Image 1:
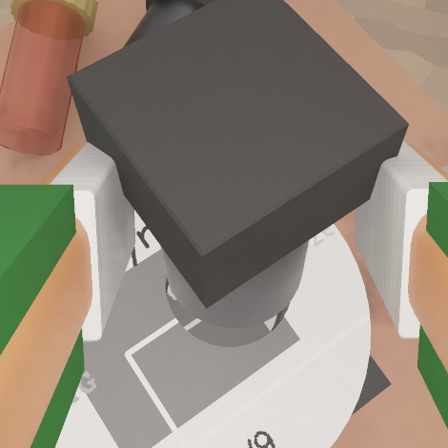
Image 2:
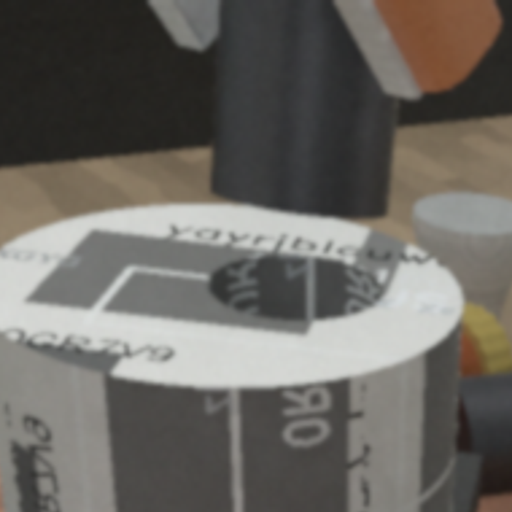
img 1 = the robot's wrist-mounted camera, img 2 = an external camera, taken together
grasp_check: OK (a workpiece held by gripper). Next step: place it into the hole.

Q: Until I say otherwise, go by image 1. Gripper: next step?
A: Tilt the workpiece's upper end 4.5 degrees right and 10.7 degrees down in the image, pivoting on its leading end. Shift the workpiece 0.0013 m down in the image. Then slide it straight in.
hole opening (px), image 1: [229, 281]
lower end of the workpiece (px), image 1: [234, 261]
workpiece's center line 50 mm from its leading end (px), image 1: [234, 139]
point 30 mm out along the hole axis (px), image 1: [240, 251]
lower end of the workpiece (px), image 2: [300, 201]
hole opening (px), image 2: [296, 286]
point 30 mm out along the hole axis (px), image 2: [294, 121]
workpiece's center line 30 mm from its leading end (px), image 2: [312, 22]
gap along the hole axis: 0.0156 m
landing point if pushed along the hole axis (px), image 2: [301, 284]
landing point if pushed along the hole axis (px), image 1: [229, 276]
